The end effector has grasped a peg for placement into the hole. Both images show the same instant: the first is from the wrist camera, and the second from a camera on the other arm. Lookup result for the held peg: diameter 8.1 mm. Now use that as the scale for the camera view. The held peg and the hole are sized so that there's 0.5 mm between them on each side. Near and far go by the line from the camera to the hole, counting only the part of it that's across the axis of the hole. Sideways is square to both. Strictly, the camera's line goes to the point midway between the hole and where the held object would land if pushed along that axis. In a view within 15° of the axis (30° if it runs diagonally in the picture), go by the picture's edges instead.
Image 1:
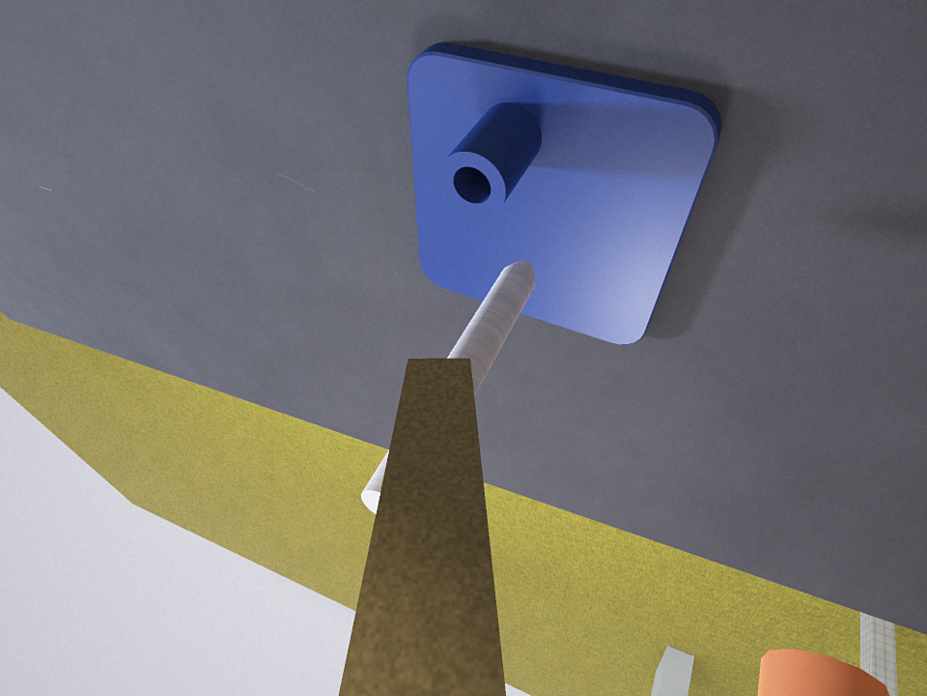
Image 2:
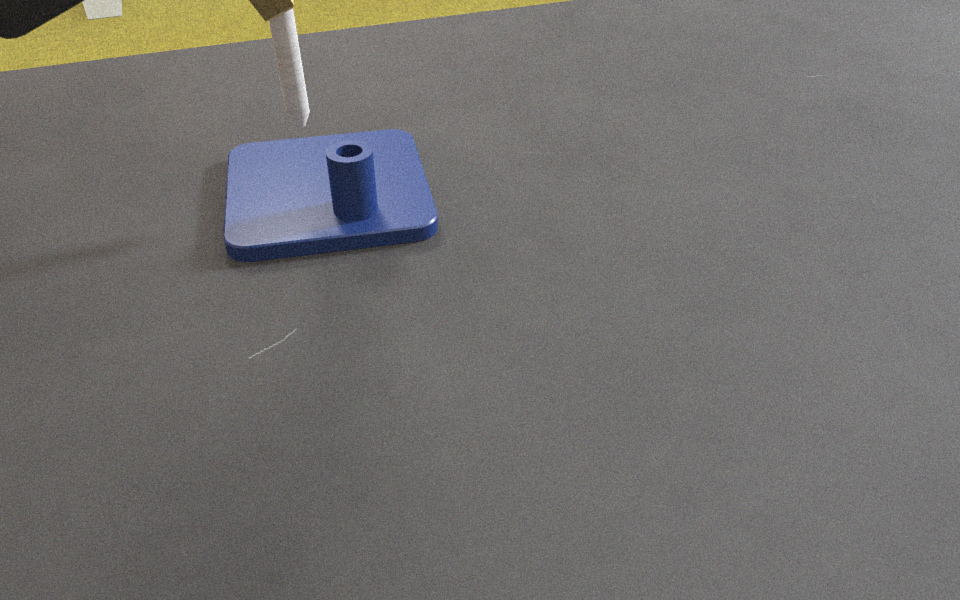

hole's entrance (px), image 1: [471, 185]
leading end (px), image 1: [525, 267]
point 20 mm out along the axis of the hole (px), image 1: [431, 237]
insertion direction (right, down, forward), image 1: [0.41, -0.69, 0.59]
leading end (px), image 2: [299, 124]
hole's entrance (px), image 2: [349, 150]
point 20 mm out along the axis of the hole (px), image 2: [343, 96]
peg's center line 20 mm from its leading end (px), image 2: [290, 72]
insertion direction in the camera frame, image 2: [0.00, 0.78, 0.63]
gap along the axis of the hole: 4.2 mm
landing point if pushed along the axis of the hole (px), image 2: [301, 135]
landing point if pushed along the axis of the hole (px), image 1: [531, 256]
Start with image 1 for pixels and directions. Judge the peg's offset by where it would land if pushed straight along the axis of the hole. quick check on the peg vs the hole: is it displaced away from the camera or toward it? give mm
away from the camera, 7.6 mm
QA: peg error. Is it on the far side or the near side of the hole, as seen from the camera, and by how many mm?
Far side, 7.6 mm
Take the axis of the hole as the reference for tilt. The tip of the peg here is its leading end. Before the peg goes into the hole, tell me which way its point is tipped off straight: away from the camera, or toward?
Away
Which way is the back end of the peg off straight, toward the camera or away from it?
Toward the camera, by 4.5°.
